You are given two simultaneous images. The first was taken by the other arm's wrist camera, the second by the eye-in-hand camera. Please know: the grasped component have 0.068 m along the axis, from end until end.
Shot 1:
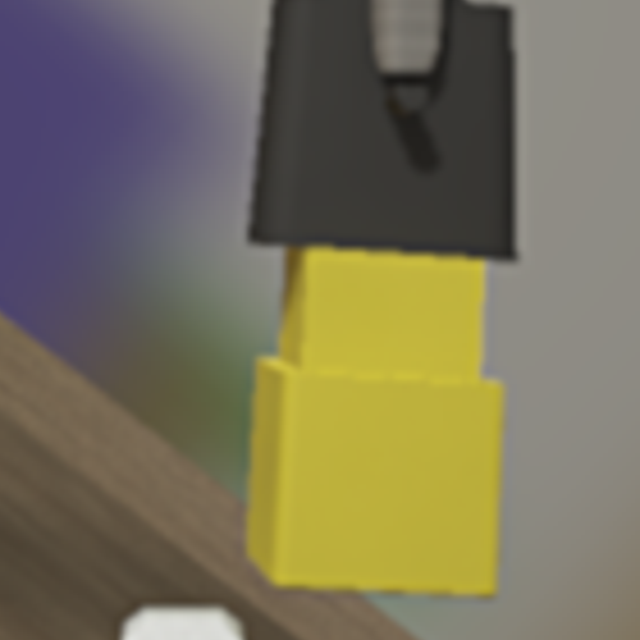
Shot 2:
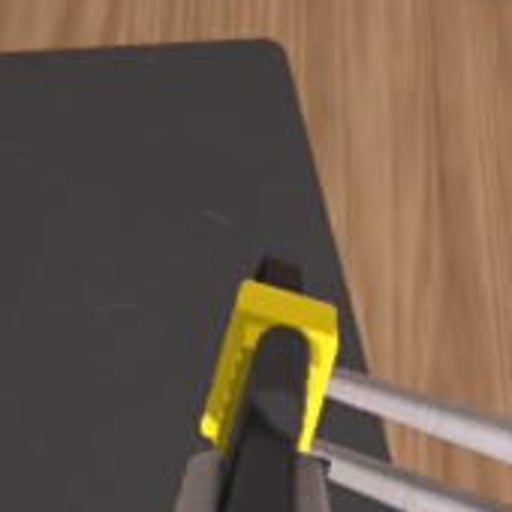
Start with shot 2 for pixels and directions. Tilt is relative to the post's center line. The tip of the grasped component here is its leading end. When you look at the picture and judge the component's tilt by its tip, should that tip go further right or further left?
The tip should go further left.

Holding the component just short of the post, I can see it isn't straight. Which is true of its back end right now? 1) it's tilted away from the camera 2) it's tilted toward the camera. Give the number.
2

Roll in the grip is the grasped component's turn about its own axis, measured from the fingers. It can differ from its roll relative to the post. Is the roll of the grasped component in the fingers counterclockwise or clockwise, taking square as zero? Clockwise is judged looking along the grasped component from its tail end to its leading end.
clockwise

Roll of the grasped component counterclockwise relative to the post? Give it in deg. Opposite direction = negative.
7

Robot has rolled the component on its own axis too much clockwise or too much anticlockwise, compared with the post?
anticlockwise

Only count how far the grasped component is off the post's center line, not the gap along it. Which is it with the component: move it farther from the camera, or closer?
Move it farther from the camera, 15.8 mm.

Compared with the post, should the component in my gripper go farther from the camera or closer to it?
It should go farther from the camera.
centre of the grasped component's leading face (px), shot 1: (366, 575)
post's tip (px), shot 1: (182, 614)
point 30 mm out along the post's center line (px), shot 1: (182, 217)
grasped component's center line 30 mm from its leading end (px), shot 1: (384, 196)
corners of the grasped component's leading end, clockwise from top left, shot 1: (243, 552), (449, 563), (502, 599), (273, 588)
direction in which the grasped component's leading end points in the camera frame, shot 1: [-0.07, 0.98, -0.17]
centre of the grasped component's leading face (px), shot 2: (273, 349)
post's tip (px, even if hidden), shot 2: (272, 447)
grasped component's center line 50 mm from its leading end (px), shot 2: (255, 498)
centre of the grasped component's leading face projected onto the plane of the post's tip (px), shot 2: (273, 345)
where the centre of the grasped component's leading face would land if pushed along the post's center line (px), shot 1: (366, 594)

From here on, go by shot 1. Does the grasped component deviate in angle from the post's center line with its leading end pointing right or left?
left

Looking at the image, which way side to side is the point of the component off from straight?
Left

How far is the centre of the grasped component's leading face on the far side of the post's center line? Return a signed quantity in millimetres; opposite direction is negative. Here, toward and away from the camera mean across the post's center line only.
6.6

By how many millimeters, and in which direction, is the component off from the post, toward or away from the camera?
6.6 mm away from the camera
